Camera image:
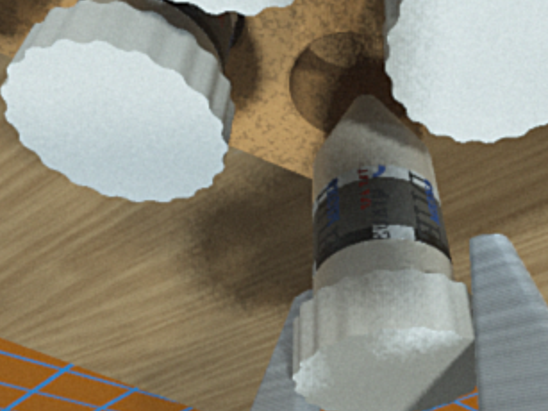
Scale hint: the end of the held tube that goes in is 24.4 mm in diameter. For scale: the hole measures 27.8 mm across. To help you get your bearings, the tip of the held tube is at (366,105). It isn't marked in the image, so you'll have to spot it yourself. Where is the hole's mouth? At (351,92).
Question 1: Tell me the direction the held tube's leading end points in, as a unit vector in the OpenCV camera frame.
[-0.10, -0.79, 0.60]

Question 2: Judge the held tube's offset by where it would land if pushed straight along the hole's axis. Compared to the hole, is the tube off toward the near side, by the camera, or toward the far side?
Toward the far side, 2.6 mm.

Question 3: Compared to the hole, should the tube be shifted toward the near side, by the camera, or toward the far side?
Toward the near side, 2.6 mm.

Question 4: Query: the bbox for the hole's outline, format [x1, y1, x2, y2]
[288, 35, 412, 139]

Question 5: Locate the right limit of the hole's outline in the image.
(412,92)

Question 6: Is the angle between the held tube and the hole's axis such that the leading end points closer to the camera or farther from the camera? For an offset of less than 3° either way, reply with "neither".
neither

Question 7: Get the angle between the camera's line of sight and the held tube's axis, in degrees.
36°

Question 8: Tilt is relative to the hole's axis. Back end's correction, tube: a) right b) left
b

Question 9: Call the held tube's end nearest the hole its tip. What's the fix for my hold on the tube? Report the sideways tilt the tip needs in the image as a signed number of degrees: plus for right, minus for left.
2°

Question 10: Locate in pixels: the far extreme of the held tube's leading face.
(366,116)

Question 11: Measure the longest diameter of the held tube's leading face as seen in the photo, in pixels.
27 px

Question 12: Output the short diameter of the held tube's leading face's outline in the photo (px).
22 px

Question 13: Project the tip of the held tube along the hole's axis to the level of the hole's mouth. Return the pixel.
(366,102)
